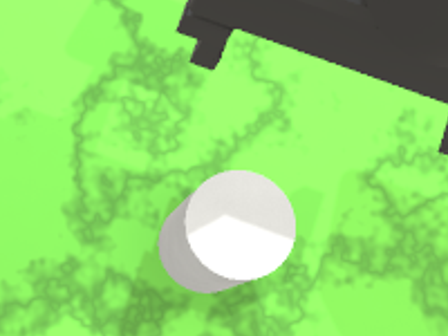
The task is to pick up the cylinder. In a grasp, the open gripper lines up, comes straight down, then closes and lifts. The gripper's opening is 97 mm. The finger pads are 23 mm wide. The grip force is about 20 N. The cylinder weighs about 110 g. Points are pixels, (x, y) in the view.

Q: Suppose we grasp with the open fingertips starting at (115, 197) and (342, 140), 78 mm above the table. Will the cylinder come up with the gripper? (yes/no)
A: no
